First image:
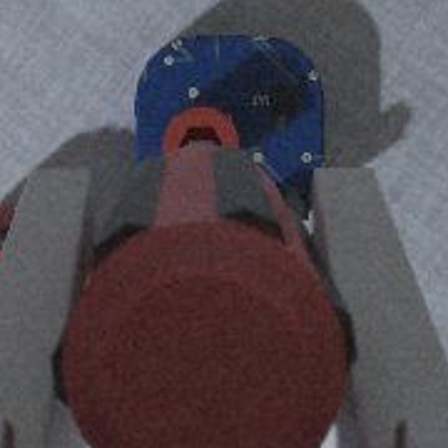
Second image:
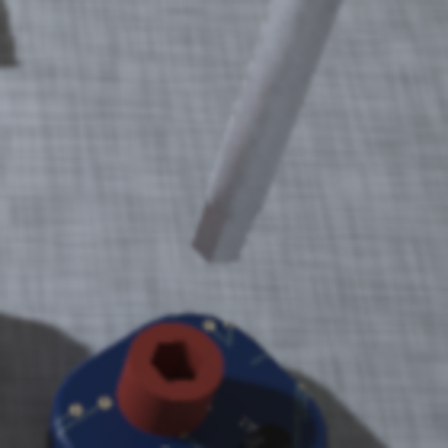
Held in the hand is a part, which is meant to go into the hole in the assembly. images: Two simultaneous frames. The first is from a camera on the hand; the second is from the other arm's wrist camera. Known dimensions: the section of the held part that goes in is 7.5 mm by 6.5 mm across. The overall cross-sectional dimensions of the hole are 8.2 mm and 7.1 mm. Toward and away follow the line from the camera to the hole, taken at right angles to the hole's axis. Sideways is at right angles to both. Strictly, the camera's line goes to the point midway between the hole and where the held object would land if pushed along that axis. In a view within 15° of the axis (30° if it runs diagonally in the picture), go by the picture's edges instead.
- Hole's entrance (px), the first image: (201, 145)
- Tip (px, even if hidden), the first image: (201, 160)
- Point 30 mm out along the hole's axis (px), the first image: (201, 162)
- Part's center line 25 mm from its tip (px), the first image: (201, 177)
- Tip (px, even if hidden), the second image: (217, 246)
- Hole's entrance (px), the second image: (176, 361)
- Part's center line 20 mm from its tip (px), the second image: (254, 144)
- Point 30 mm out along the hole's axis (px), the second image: (222, 232)
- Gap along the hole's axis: 27.1 mm
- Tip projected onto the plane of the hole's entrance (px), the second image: (176, 361)
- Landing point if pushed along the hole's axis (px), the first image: (201, 145)
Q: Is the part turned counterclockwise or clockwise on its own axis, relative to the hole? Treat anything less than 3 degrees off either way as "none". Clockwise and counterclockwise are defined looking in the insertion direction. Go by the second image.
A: none
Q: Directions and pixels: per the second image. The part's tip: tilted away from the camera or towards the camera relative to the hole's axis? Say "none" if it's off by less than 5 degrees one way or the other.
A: none
